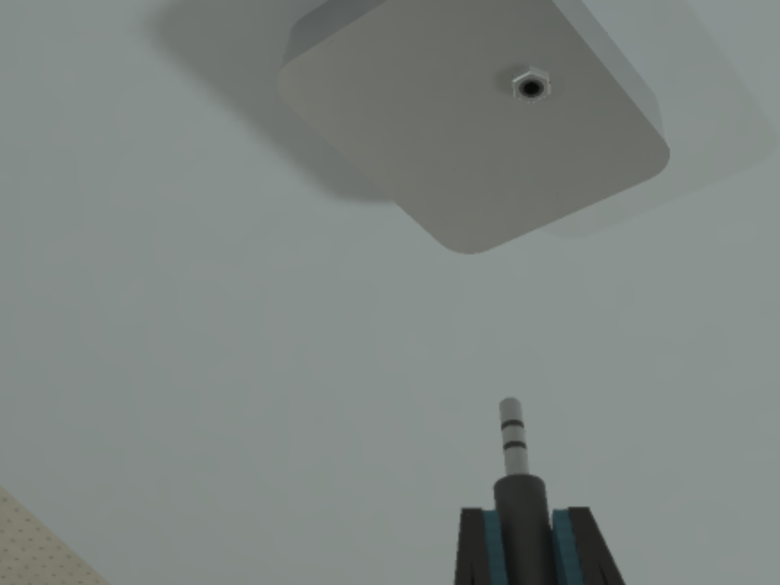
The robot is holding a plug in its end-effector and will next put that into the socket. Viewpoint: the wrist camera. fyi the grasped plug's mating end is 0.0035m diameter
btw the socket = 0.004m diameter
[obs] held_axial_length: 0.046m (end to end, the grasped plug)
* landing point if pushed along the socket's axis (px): (501, 61)

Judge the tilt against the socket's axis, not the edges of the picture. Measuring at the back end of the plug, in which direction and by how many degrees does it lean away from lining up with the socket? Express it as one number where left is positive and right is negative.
-4°

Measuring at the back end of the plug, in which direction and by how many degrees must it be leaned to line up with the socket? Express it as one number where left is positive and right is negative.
+4°
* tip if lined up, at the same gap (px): (552, 430)

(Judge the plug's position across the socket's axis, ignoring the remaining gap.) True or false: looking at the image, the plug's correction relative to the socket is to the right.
True

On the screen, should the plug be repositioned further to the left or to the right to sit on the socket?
It should be repositioned further to the right.
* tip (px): (509, 401)

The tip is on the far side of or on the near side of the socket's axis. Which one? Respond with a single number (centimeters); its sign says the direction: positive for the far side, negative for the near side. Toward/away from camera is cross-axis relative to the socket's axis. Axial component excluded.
-0.87
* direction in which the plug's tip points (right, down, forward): [-0.01, -0.63, 0.77]
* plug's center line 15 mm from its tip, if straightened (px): (512, 494)
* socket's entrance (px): (531, 88)
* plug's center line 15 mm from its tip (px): (519, 493)
